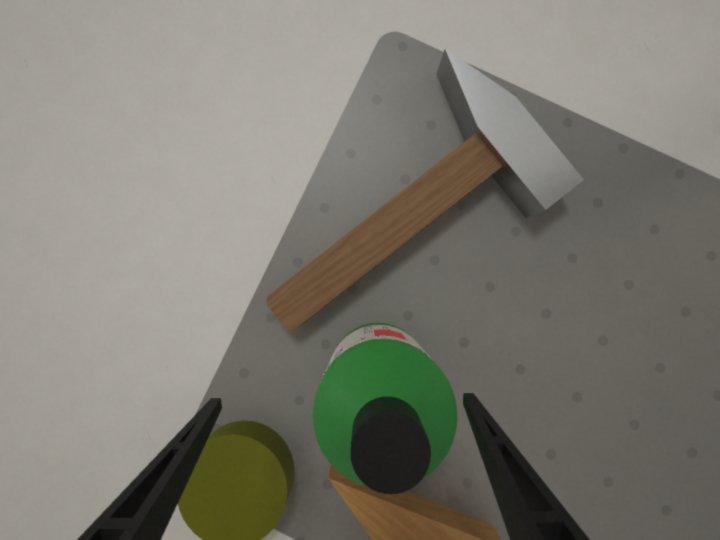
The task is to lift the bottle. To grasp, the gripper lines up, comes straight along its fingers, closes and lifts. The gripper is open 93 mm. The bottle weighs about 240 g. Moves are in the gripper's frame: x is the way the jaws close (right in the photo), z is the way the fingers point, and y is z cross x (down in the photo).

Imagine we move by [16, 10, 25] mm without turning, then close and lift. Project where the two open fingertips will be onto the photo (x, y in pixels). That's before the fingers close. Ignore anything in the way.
[277, 386] and [483, 382]

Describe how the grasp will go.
It's held firmly, and lifts cleanly.

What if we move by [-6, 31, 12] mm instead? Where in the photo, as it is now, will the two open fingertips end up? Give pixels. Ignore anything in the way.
[225, 444] and [437, 440]

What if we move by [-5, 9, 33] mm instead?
[236, 375] and [433, 371]

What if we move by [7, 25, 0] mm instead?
[247, 454] and [477, 450]

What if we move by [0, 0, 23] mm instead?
[239, 369] and [450, 365]
